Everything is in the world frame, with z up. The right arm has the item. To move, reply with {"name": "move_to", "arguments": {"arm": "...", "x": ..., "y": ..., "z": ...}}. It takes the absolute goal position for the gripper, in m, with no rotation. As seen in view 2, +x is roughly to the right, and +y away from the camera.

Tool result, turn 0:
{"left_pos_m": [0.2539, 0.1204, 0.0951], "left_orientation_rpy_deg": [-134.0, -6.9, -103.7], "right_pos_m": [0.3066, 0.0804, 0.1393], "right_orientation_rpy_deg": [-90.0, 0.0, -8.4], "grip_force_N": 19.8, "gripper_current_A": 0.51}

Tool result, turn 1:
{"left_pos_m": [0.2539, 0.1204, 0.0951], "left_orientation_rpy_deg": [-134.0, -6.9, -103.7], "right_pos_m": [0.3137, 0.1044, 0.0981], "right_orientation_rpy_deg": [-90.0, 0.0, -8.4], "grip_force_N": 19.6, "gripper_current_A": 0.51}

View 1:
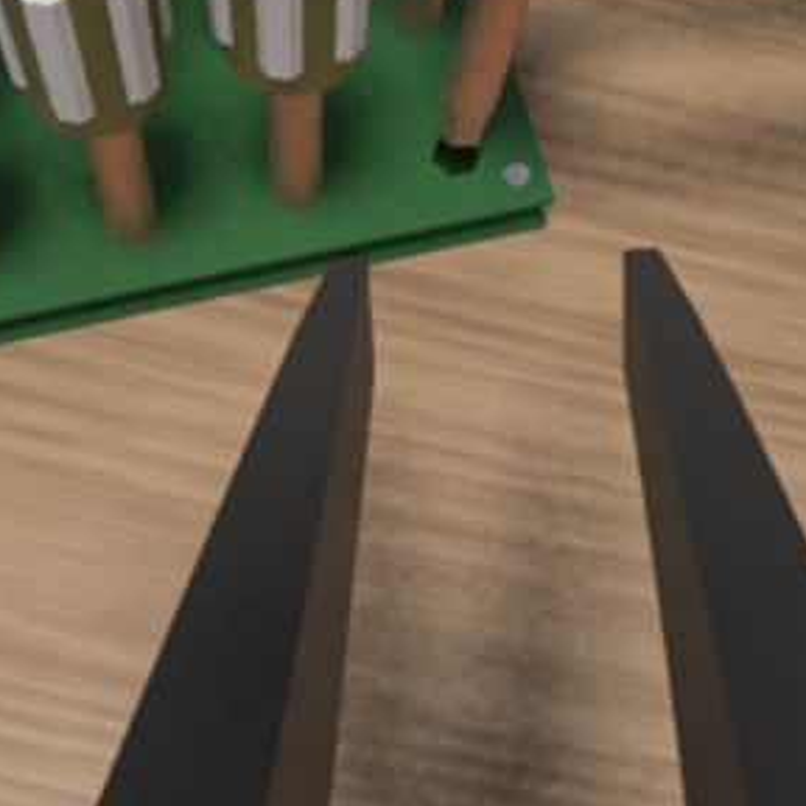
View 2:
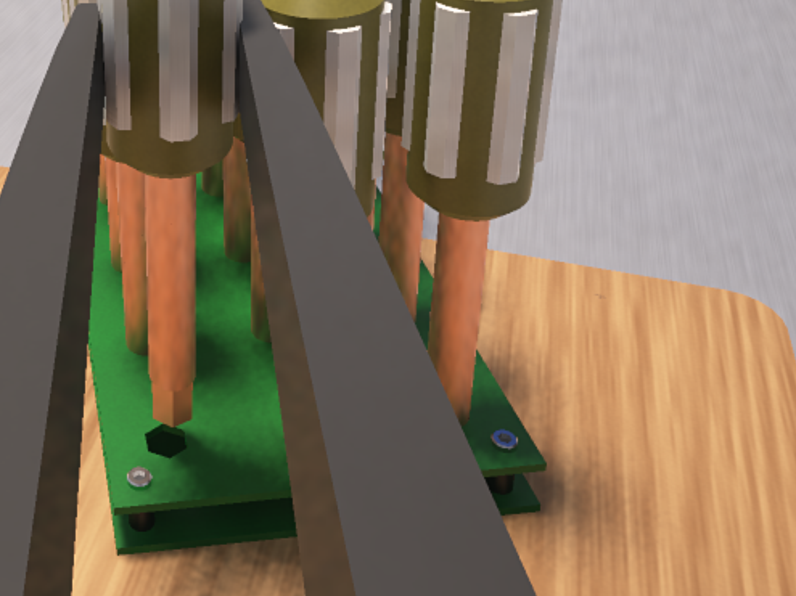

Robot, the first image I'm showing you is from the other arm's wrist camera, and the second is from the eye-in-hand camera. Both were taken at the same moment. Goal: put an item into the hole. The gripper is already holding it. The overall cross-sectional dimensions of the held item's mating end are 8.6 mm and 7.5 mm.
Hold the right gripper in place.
{"name": "move_to", "arguments": {"arm": "right", "x": 0.3137, "y": 0.1044, "z": 0.0981}}
